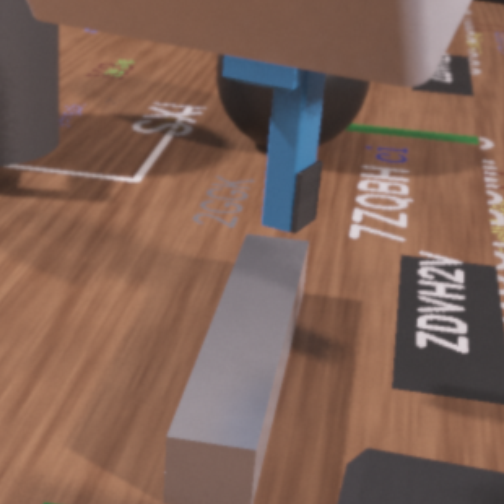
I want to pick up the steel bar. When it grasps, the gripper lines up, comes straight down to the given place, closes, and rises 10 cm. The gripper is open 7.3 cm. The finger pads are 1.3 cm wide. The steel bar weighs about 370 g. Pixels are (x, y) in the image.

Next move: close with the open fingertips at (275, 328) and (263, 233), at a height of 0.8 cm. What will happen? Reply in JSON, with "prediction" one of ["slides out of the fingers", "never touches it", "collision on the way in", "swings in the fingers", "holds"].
{"prediction": "collision on the way in"}
